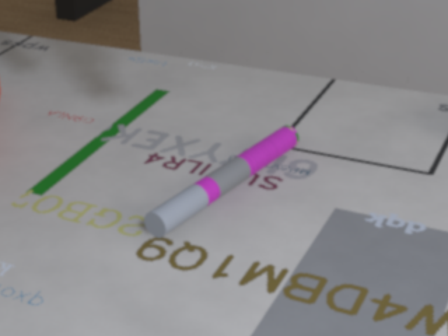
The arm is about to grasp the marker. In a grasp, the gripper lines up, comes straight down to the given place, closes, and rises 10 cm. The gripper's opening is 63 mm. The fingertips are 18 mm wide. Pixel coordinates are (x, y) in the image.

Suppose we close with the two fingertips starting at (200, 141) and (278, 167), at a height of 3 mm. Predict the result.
It's held firmly, and lifts cleanly.
